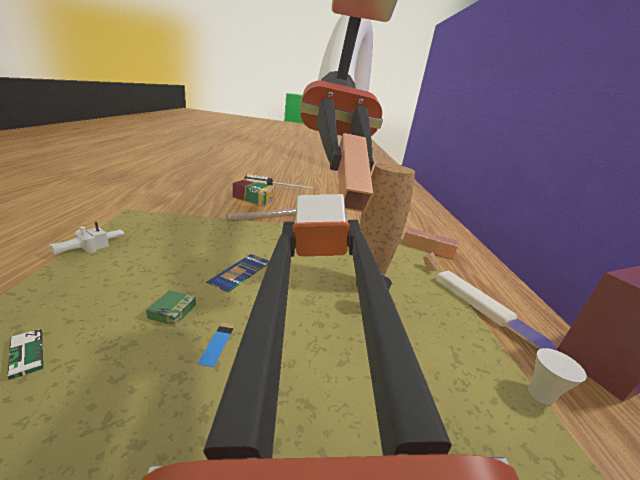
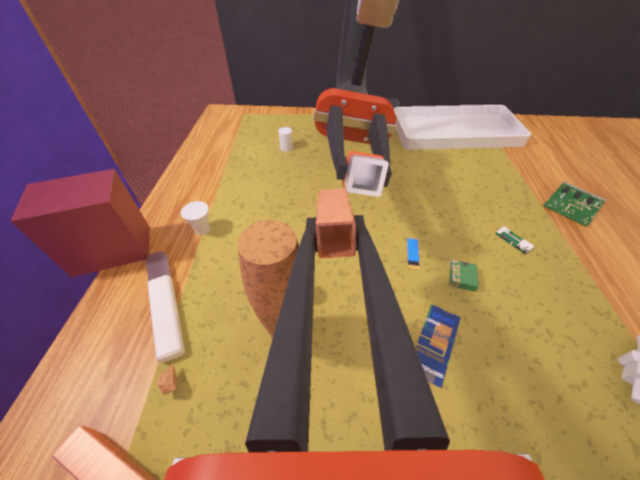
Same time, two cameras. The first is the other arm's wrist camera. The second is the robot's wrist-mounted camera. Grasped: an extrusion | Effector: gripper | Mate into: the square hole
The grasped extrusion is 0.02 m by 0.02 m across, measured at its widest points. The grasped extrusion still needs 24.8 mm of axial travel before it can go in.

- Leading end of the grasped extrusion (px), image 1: [355, 201]
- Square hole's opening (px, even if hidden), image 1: [320, 210]
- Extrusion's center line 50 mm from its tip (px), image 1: [352, 157]
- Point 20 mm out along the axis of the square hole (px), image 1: [320, 188]
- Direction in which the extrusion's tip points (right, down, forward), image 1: [-0.02, 0.78, -0.62]
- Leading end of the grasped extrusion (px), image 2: [333, 202]
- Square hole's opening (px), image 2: [367, 177]
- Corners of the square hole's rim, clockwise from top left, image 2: [357, 161], [383, 165], [377, 191], [351, 187]
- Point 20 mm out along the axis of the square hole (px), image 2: [371, 182]
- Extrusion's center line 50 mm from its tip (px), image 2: [335, 228]
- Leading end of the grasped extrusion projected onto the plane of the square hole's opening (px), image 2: [331, 194]
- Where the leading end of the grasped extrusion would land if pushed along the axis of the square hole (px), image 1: [359, 228]
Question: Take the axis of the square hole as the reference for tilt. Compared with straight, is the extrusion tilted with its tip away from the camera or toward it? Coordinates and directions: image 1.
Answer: It's tilted with its tip toward the camera.
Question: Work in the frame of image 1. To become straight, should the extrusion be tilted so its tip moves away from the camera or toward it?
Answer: It should be tilted so its tip moves away from the camera.
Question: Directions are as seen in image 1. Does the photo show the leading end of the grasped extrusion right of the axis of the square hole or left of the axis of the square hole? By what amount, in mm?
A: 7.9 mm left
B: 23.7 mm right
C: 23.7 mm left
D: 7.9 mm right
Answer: B
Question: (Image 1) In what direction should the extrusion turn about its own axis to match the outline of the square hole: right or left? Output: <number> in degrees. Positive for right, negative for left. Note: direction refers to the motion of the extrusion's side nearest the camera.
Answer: -13
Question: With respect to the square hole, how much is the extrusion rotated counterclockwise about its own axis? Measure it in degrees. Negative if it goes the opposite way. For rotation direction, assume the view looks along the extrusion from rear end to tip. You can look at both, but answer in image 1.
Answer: 13
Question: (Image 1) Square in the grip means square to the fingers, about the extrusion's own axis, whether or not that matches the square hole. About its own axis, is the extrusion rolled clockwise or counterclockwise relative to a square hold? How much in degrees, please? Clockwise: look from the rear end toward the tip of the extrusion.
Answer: 0°
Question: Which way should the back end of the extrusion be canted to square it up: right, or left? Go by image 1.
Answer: It should be canted left.
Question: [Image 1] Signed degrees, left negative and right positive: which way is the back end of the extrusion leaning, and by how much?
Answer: +2°
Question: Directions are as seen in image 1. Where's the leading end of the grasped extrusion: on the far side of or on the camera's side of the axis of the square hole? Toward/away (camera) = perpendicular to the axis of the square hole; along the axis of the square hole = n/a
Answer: Far side
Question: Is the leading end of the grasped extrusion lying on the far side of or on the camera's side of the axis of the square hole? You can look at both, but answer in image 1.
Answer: Far side
